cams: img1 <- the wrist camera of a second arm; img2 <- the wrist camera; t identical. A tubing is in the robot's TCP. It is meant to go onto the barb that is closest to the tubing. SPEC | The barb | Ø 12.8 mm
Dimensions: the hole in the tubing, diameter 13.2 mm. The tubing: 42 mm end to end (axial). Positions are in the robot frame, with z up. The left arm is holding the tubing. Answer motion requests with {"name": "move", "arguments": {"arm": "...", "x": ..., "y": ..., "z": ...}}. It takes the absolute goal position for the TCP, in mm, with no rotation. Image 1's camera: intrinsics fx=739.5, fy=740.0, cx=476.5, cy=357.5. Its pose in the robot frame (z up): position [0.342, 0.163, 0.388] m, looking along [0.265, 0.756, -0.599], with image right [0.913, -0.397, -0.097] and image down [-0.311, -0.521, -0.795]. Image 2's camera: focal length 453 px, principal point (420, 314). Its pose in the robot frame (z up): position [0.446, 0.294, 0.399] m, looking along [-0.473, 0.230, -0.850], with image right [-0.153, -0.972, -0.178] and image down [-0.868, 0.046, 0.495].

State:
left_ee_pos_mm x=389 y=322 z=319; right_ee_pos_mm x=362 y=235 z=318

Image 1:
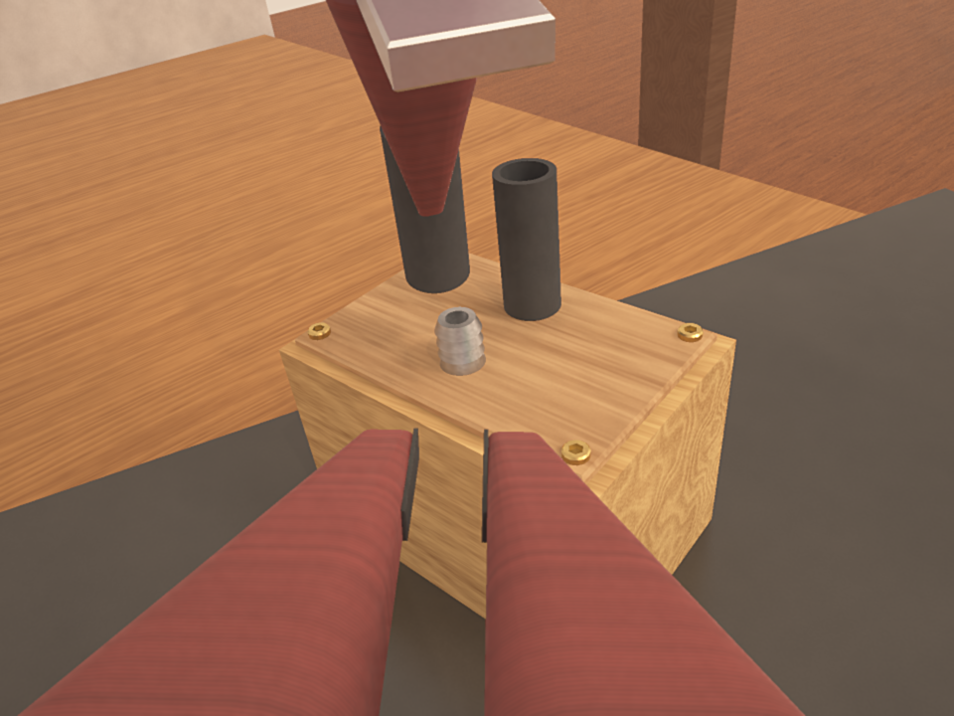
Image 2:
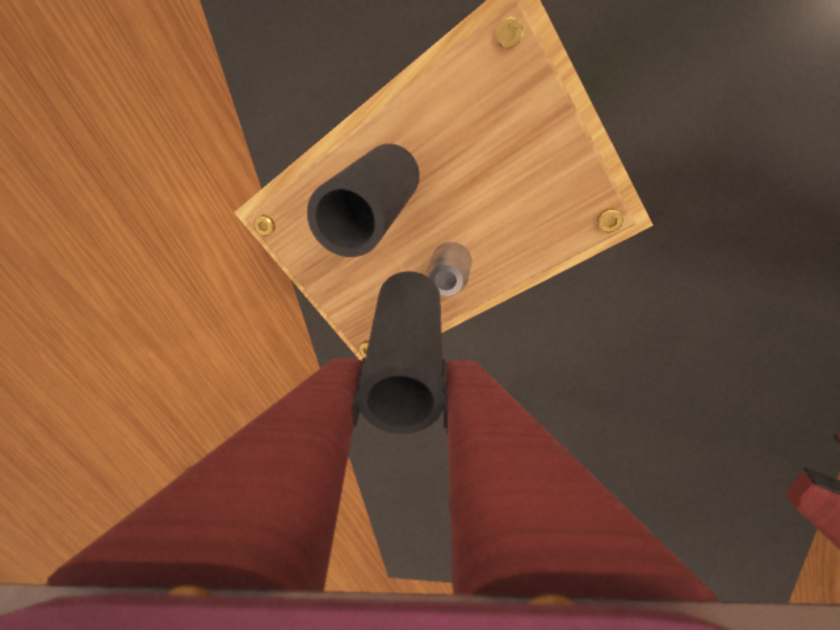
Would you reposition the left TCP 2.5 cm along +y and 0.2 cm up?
{"name": "move", "arguments": {"arm": "left", "x": 389, "y": 347, "z": 321}}
